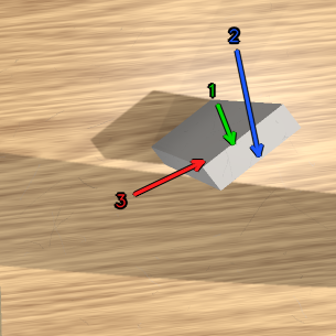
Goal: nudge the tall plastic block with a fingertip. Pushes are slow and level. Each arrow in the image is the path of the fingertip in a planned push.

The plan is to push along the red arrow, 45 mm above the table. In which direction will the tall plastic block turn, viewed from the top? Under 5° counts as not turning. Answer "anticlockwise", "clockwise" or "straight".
anticlockwise
